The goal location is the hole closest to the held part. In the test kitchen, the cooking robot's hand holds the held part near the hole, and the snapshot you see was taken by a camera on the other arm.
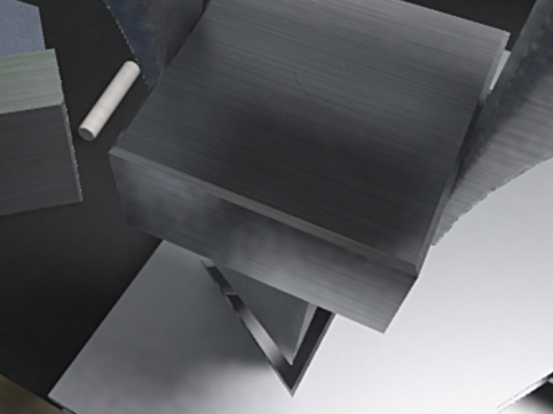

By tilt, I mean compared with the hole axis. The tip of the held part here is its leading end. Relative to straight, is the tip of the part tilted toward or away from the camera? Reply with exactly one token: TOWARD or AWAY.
AWAY
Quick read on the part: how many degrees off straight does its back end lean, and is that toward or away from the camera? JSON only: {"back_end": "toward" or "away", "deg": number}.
{"back_end": "toward", "deg": 7.0}
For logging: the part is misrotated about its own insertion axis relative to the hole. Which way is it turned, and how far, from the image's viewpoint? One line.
counterclockwise 3.7 degrees
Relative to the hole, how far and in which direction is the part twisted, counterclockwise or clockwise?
It's twisted 3.7° counterclockwise.
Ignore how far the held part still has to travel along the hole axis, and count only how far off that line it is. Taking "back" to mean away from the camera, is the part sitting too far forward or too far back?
too far back
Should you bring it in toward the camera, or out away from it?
In toward the camera
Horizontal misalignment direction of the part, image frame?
left
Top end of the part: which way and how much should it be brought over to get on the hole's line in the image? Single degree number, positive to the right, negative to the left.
1.5°
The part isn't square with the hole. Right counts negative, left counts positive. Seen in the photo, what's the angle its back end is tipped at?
1.5°
